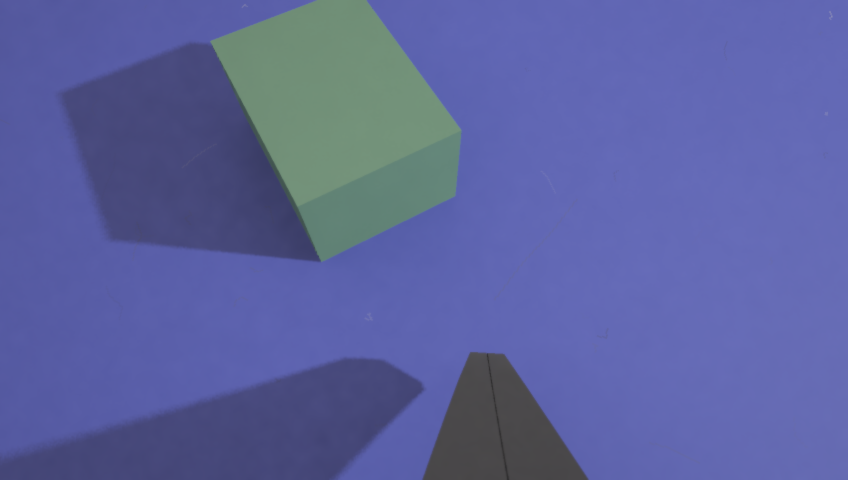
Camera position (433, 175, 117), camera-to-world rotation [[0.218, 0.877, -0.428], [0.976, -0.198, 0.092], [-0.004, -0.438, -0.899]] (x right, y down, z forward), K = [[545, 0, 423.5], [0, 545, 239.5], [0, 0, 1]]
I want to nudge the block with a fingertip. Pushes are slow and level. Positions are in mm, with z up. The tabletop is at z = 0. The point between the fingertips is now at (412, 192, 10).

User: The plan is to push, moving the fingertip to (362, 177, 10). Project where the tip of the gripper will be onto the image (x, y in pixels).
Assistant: (365, 168)

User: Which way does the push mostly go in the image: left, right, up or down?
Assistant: up

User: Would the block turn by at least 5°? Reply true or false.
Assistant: false

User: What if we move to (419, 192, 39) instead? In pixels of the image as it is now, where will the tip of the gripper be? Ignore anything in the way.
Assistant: (516, 365)

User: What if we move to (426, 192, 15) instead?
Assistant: (508, 438)

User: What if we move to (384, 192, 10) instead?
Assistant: (450, 241)
